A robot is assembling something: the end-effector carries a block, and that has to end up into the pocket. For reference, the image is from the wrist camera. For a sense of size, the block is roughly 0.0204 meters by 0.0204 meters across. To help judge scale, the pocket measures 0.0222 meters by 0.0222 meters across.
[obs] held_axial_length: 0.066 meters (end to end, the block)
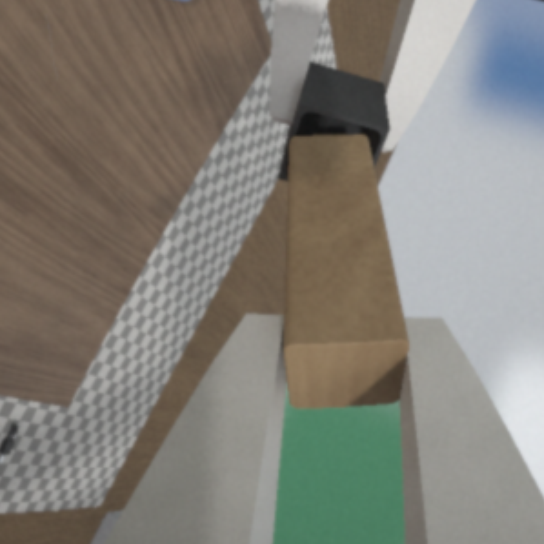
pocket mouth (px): (332, 155)
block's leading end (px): (329, 167)
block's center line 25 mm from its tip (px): (333, 228)
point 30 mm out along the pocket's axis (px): (327, 224)
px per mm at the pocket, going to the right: 3.7
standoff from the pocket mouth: 3.5 mm
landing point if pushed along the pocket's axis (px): (329, 160)
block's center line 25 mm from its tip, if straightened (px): (325, 226)
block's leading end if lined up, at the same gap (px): (331, 162)
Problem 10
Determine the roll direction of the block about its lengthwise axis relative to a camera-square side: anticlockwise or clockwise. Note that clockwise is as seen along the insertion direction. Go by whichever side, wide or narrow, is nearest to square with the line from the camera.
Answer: clockwise
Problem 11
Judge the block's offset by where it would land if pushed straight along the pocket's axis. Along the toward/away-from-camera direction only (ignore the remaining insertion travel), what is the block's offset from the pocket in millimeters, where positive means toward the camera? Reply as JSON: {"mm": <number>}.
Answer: {"mm": -1.9}
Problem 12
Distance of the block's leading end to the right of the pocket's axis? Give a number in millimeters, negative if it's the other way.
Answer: -0.6
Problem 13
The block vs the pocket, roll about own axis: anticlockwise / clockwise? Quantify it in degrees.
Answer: 17 degrees anticlockwise
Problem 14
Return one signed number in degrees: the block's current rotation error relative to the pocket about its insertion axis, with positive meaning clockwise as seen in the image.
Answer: -17
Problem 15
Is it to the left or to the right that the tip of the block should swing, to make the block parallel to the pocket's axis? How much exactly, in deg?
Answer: 5 degrees right
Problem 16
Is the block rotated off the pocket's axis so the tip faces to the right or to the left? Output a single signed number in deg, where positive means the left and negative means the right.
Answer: 5
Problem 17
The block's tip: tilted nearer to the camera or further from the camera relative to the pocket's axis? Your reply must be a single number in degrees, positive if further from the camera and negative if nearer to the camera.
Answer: -1
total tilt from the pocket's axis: 5 degrees
